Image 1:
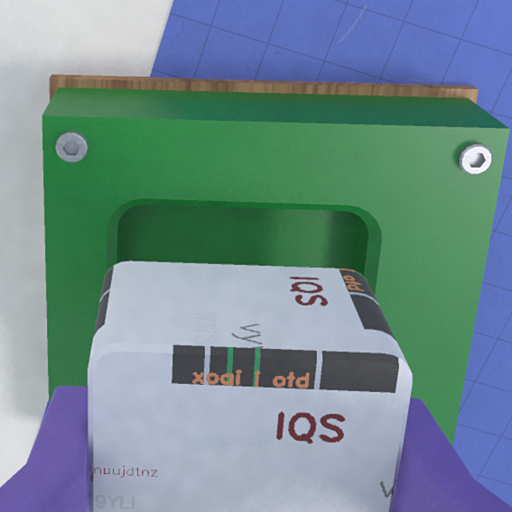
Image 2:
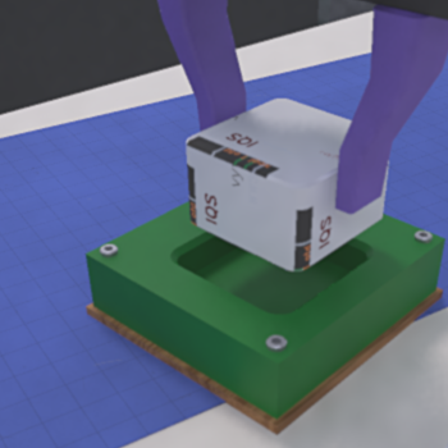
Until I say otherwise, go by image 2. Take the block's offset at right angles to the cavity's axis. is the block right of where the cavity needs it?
yes
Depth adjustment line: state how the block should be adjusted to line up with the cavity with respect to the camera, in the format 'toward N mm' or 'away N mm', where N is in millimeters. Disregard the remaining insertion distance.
toward 2 mm
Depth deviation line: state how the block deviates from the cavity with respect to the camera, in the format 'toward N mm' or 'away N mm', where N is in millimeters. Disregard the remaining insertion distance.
away 2 mm
